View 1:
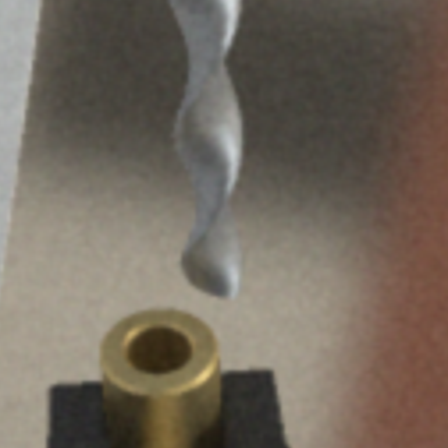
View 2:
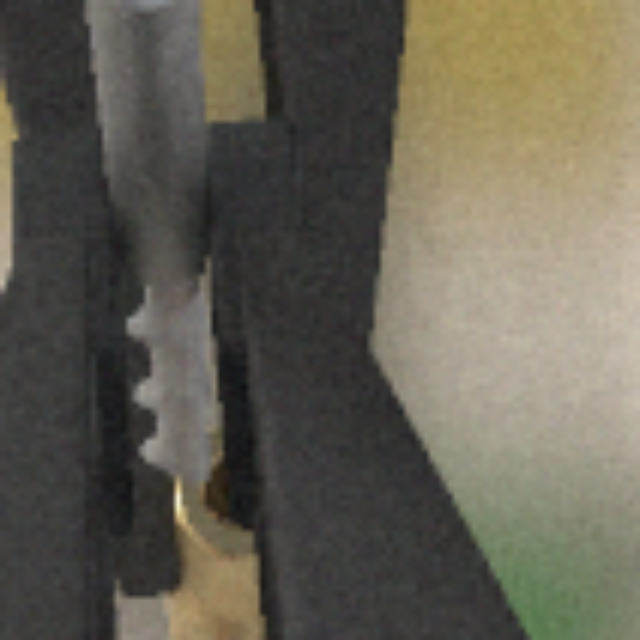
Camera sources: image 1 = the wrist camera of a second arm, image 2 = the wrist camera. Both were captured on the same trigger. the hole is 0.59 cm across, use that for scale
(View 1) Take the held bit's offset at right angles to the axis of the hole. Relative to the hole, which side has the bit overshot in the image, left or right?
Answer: Right
